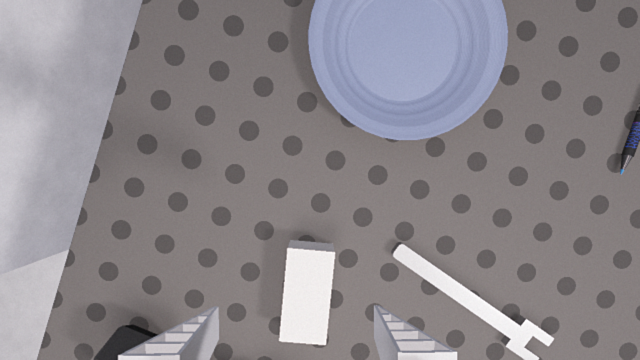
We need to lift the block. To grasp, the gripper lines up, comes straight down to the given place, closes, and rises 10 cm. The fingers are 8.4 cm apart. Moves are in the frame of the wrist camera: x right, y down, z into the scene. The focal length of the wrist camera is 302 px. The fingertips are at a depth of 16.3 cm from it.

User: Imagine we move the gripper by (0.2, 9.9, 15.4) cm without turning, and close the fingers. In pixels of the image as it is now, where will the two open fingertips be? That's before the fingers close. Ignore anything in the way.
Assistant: (269, 347) and (349, 346)

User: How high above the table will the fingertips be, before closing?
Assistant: 1.3 cm

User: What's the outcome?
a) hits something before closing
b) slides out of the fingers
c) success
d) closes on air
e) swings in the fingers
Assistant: d

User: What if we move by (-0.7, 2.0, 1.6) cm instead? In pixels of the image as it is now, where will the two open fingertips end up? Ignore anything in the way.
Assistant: (216, 343) and (358, 342)

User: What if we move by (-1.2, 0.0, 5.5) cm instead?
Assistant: (227, 286) and (343, 285)

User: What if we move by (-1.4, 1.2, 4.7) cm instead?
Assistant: (221, 308) and (341, 307)

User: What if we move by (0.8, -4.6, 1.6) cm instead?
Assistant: (240, 232) and (382, 232)

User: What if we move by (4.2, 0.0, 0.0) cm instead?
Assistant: (296, 322) and (451, 321)

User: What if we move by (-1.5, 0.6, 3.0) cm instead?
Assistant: (211, 309) and (342, 308)
